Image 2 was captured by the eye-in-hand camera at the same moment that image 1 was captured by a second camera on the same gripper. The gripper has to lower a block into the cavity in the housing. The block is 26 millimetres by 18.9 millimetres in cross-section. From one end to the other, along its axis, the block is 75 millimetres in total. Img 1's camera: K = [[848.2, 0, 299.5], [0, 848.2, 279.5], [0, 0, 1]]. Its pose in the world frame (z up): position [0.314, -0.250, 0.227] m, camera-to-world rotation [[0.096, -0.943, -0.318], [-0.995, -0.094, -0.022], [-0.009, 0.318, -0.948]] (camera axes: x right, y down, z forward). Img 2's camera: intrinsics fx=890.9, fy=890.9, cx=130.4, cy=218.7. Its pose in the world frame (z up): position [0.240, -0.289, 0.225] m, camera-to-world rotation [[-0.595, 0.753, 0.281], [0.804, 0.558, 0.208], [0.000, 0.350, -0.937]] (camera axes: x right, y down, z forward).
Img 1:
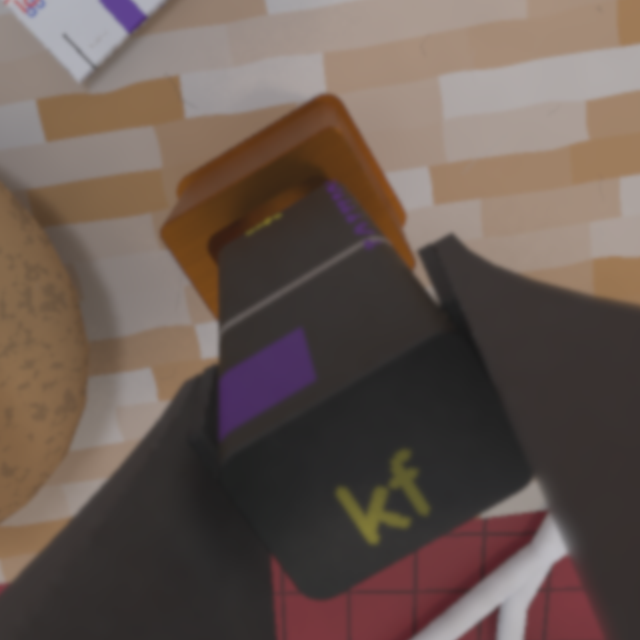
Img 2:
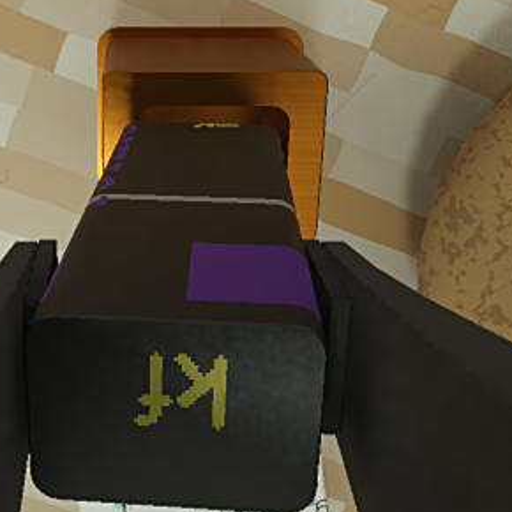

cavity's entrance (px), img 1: (288, 249)
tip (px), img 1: (303, 258)
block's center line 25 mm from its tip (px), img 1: (319, 303)
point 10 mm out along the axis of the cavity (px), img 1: (287, 265)
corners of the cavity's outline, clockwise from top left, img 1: (200, 241), (322, 168), (376, 257), (255, 325)
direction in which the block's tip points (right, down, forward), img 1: [-0.09, -0.29, 0.95]
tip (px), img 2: (198, 178)
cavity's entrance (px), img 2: (212, 160)
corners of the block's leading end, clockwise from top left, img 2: (121, 120), (280, 124), (274, 234), (121, 229)
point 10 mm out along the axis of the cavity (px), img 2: (217, 178)
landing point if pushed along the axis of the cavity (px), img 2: (194, 159)
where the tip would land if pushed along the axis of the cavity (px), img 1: (303, 241)
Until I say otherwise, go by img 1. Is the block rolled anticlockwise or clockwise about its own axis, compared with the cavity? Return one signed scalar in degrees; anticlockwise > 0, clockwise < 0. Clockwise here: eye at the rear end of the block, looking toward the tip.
0.0
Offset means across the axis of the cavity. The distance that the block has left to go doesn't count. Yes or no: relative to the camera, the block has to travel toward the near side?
No
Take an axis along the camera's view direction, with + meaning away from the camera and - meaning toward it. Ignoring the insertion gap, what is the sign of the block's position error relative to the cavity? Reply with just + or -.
-
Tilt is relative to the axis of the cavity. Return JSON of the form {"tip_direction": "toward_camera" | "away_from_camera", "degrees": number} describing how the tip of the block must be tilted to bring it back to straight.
{"tip_direction": "toward_camera", "degrees": 2.1}
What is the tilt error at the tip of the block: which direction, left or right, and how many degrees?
Left, 5.7°
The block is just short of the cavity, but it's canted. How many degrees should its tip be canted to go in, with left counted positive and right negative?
-5.7°
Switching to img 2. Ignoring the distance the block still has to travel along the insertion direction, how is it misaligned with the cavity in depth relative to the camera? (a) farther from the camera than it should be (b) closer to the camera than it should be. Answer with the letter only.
b
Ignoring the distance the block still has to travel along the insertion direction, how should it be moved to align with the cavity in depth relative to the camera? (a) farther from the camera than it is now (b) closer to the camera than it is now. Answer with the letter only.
a
